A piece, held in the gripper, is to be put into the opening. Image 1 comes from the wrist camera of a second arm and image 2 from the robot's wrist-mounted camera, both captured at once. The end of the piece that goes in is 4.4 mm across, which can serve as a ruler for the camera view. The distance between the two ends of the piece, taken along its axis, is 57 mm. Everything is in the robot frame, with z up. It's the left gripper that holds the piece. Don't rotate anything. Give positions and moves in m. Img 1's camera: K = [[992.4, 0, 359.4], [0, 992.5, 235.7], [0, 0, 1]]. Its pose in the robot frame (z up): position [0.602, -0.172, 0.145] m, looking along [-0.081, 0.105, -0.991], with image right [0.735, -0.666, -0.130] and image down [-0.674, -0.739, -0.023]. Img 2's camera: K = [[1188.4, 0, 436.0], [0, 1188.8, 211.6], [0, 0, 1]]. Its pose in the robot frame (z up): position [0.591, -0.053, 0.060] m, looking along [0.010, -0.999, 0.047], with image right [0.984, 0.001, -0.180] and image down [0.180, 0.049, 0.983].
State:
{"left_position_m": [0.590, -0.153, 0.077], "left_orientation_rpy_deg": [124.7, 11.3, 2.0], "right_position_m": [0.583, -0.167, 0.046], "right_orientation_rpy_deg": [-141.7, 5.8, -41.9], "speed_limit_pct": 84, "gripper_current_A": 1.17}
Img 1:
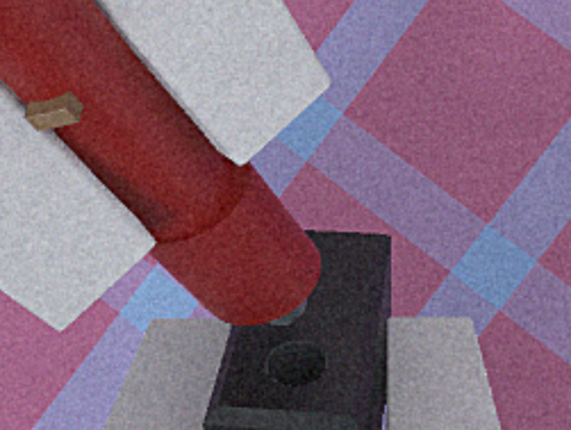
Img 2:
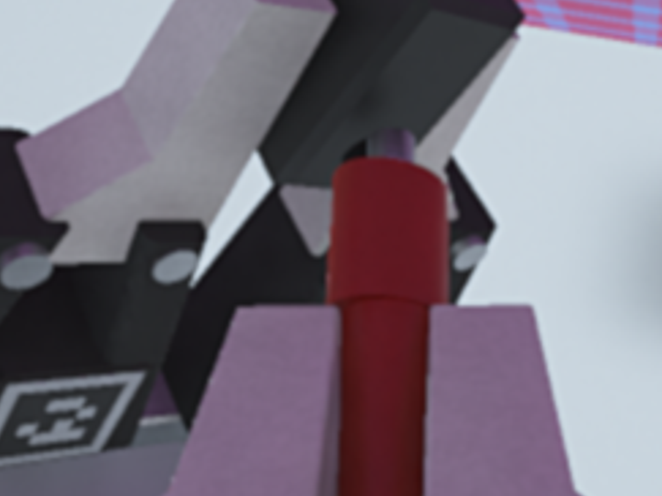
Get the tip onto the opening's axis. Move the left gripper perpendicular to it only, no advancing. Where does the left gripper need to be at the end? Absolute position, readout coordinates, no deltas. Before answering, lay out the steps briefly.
Now at [0.590, -0.153, 0.077]
Move by [-0.001, -0.003, 0.003]
x: 0.590 - 0.001 = 0.589
y: -0.153 - 0.003 = -0.156
z: 0.077 + 0.003 = 0.080
Final answer: [0.589, -0.156, 0.080]
